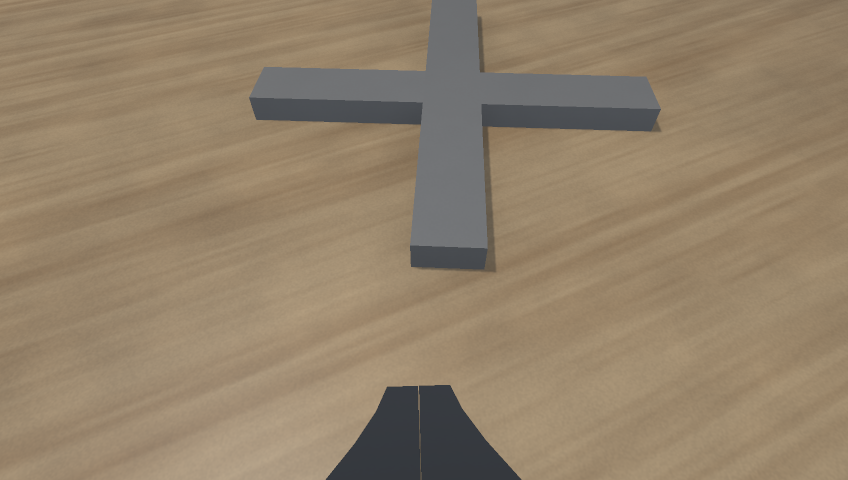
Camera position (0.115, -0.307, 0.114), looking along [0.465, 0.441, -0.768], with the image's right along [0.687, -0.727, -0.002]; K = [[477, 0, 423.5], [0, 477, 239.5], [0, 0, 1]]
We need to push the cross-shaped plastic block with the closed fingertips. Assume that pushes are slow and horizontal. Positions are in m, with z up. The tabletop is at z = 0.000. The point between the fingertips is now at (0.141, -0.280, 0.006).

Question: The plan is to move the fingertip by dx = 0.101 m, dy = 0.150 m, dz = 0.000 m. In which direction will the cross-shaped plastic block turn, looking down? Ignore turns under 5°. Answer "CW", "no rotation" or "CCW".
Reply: CW

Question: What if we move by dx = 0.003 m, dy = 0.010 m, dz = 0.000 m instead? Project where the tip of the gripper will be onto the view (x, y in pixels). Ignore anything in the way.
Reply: (397, 383)

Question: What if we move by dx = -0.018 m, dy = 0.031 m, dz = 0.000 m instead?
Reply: (271, 385)

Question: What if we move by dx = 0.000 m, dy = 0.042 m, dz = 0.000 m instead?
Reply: (303, 308)
